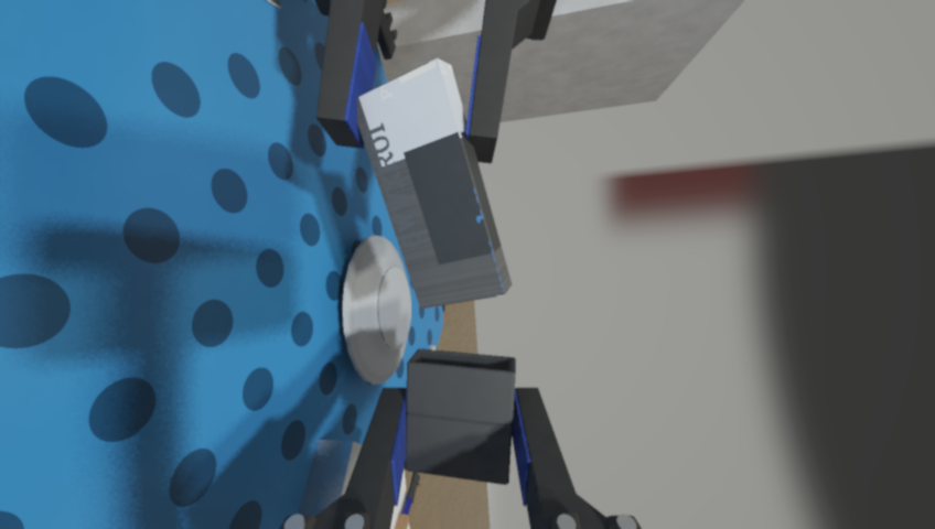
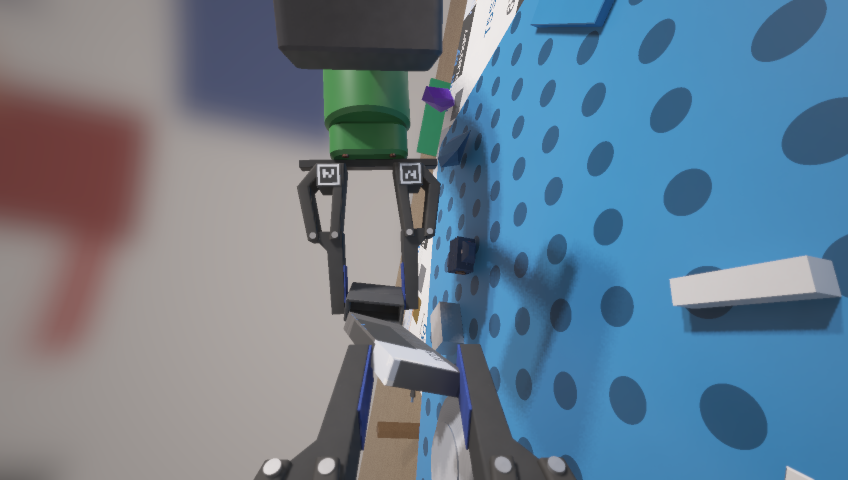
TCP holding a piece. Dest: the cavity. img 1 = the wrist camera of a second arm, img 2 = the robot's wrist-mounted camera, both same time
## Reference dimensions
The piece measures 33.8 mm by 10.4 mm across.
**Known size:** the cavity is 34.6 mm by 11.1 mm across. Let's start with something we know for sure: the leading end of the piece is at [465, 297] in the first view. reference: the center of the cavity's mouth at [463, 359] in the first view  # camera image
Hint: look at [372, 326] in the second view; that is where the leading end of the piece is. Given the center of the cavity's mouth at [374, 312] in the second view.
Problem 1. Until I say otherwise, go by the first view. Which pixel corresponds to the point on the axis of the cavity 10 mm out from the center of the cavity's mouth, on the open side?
[464, 333]
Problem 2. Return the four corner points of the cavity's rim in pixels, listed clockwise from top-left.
[422, 350], [509, 358], [508, 369], [414, 360]
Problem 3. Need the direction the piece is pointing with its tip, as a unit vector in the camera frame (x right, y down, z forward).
[0.29, 0.94, 0.20]
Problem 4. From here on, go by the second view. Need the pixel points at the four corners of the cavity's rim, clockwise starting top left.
[349, 302], [401, 307], [398, 323], [347, 318]
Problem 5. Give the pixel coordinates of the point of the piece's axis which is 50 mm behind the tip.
[403, 355]
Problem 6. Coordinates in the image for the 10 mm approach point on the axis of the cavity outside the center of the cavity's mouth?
[373, 318]
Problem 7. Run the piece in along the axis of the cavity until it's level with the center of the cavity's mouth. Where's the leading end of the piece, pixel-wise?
[374, 312]
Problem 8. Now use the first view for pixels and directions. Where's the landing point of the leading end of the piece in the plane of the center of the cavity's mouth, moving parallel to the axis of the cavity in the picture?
[463, 359]
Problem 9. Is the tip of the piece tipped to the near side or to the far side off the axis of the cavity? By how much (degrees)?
Far side, 5°
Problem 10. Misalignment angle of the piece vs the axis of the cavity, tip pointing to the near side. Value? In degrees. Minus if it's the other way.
-5
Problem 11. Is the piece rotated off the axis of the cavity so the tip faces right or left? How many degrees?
Right, 19°
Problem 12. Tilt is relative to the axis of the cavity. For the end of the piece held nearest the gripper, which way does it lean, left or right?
left
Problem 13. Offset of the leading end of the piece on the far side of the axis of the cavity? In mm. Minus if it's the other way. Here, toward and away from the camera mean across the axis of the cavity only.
0.0
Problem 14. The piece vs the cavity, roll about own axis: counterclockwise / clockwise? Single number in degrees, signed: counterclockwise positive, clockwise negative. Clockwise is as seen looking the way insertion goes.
-14
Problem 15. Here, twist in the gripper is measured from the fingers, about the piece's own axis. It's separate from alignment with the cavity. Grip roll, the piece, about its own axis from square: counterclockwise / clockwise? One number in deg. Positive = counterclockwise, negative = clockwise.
-20
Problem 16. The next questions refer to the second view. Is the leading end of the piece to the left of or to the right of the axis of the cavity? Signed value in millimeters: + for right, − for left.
0.0
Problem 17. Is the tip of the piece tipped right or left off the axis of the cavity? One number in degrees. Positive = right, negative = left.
-18
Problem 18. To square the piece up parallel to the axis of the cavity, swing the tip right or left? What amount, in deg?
Right, 18°
